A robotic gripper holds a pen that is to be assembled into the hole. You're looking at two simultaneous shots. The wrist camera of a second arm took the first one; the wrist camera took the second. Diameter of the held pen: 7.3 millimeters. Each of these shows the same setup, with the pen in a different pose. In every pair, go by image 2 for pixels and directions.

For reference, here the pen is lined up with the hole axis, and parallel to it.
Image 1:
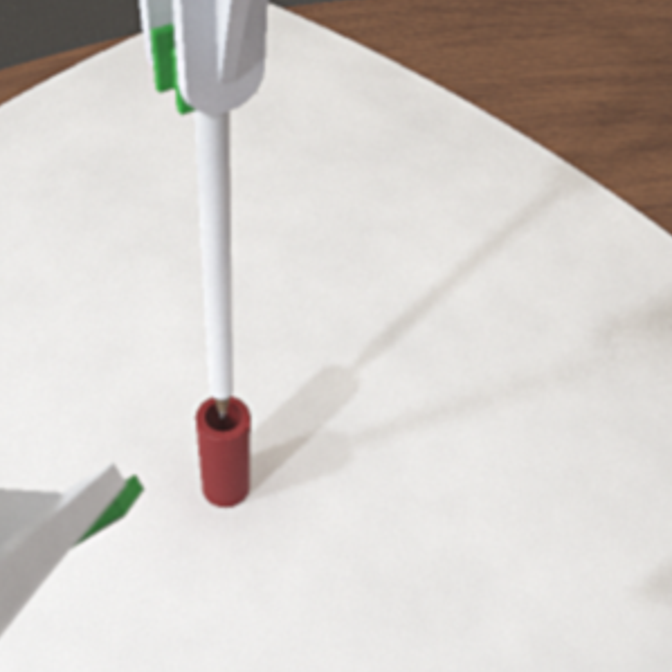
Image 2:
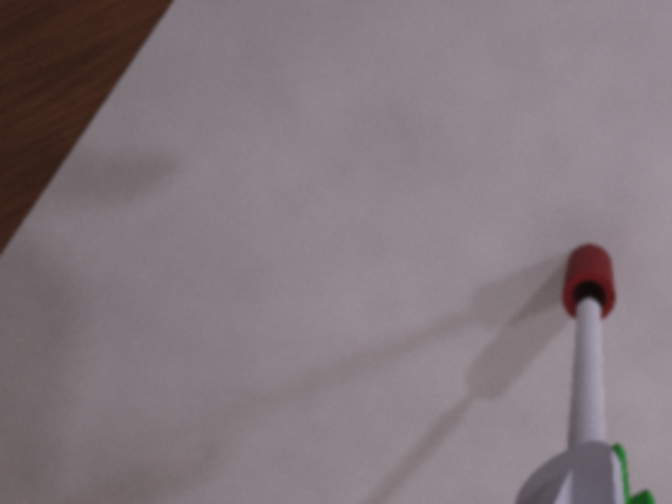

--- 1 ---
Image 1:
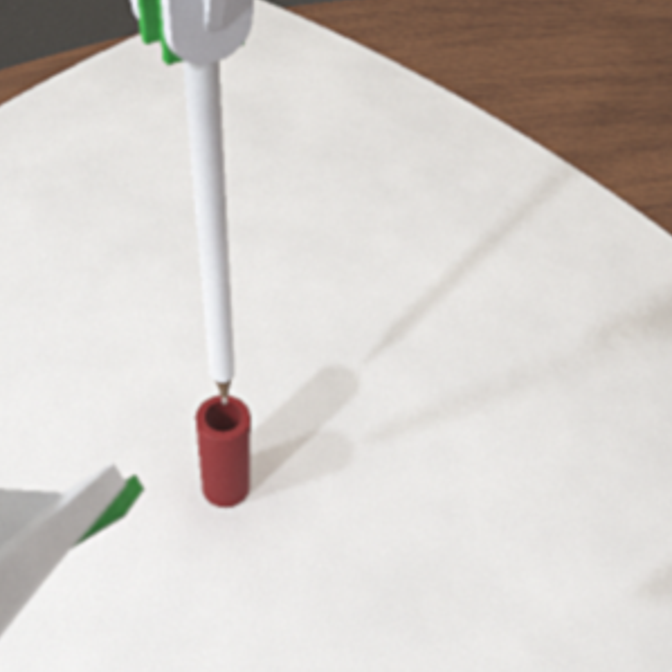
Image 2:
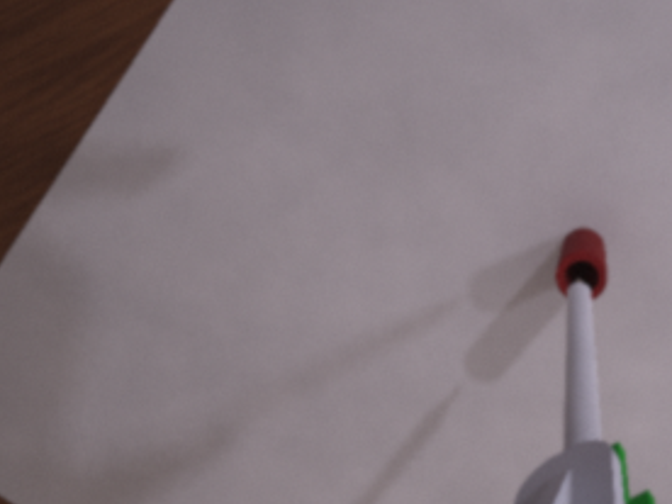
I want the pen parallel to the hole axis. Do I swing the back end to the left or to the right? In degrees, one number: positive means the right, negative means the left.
-1
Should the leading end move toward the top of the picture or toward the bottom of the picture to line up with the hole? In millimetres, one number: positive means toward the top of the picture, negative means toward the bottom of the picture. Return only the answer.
-1.4
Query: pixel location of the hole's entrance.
x=581, y=277
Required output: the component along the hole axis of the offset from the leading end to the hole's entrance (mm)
9.6
